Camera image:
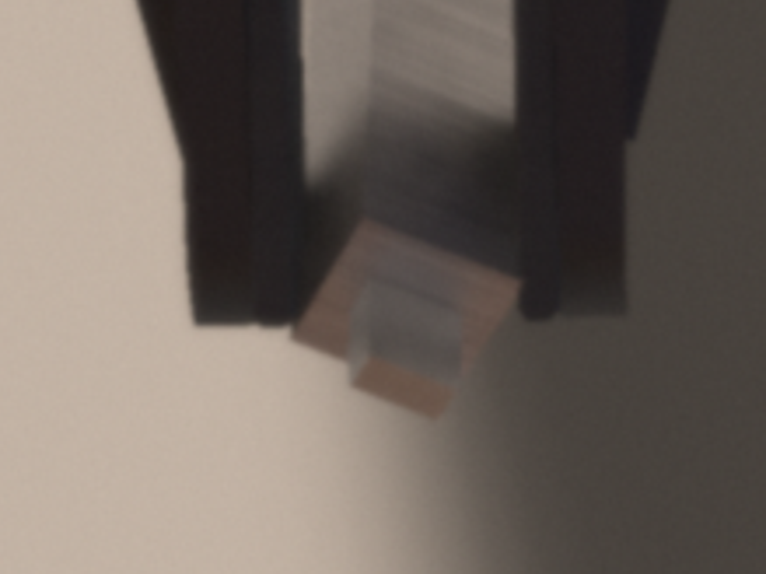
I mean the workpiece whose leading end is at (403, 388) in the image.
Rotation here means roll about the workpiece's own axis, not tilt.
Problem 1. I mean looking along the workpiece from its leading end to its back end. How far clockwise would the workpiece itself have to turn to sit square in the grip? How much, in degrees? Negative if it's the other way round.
-29
